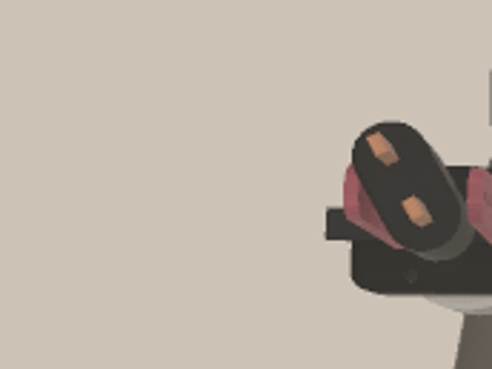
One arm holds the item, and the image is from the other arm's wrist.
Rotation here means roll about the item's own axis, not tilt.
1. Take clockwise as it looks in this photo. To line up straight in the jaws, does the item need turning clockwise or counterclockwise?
clockwise
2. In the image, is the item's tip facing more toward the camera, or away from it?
toward
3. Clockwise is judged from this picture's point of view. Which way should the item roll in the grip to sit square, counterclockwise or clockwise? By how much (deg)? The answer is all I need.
29.8° clockwise
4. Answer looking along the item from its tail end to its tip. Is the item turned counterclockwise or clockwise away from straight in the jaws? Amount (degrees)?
29.8° clockwise
